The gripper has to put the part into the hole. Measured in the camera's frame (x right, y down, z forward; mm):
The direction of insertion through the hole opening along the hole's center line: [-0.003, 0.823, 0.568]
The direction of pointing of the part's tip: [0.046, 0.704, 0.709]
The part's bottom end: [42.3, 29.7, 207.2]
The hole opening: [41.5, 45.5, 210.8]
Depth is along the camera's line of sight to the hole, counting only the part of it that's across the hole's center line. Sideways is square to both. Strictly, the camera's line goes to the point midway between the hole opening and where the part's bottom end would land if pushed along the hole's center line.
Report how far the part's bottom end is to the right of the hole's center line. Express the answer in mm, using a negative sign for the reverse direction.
-0.9
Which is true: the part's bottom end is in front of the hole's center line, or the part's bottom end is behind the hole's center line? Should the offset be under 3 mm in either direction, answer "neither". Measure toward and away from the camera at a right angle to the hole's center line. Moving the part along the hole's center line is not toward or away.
Behind
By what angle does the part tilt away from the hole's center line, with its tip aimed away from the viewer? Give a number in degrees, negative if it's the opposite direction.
11.0
